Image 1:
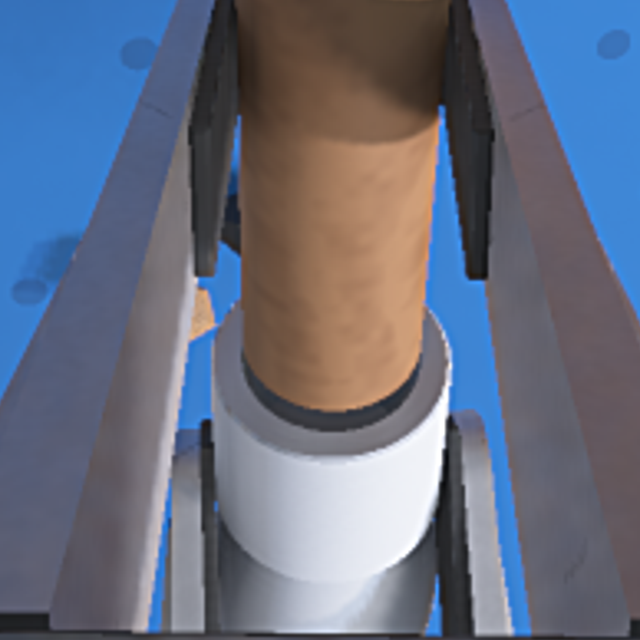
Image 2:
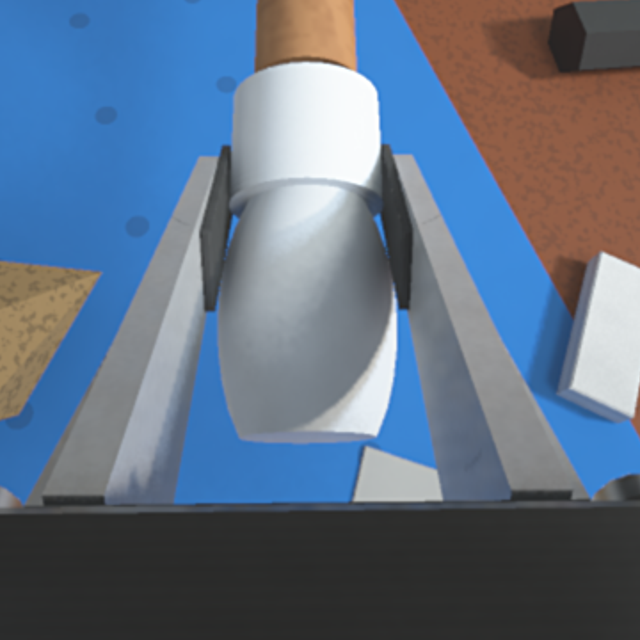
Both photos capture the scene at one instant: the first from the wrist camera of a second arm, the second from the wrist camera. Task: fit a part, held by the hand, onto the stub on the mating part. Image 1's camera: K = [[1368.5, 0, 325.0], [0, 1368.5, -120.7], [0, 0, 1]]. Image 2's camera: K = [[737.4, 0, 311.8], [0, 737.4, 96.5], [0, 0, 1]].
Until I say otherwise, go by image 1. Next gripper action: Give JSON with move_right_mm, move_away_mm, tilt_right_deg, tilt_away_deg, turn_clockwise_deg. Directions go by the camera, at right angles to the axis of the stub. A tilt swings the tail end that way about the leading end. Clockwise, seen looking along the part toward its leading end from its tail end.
{"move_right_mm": 0.0, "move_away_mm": 0.0, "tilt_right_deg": 0, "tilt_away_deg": 0, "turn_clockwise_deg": 0}
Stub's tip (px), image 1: (331, 334)
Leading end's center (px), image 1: (331, 354)
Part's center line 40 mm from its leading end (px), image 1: (322, 607)
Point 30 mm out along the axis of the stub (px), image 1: (324, 535)
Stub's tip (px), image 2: (305, 83)
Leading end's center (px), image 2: (305, 99)
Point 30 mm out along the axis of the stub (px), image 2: (306, 275)
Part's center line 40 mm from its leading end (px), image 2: (307, 374)
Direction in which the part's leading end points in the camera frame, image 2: [-0.01, -0.87, 0.49]
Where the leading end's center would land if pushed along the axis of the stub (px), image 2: (305, 83)
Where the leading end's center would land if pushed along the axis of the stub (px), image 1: (331, 334)
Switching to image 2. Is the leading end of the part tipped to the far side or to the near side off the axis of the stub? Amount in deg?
0°
